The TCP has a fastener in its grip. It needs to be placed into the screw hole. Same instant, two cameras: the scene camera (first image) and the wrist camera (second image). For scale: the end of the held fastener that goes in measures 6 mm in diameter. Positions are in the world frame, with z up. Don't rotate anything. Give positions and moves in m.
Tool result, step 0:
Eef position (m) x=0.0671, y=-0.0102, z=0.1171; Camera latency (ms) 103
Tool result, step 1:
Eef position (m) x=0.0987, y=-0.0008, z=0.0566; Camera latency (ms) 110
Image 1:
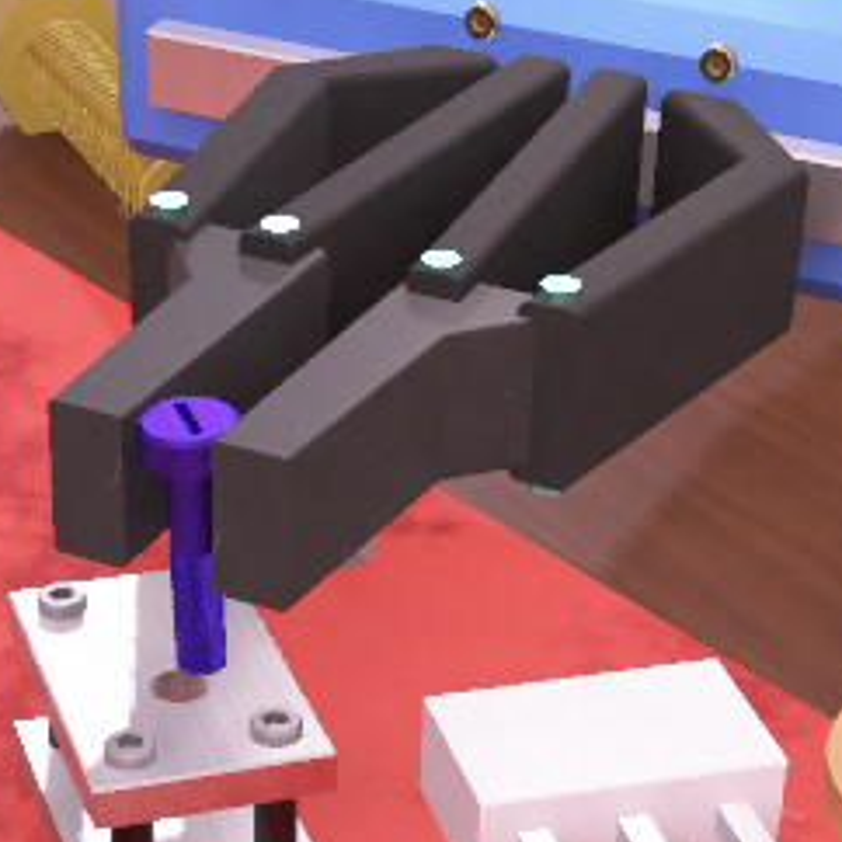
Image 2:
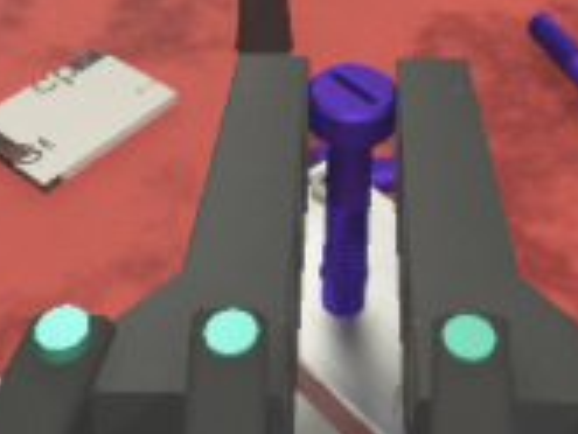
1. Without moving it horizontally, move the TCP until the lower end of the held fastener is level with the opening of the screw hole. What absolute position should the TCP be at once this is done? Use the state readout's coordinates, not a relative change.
x=0.0987, y=-0.0008, z=0.0564

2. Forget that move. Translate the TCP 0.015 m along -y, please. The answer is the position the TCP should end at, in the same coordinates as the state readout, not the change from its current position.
x=0.0987, y=-0.0158, z=0.0566

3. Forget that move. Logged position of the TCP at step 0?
x=0.0671, y=-0.0102, z=0.1171
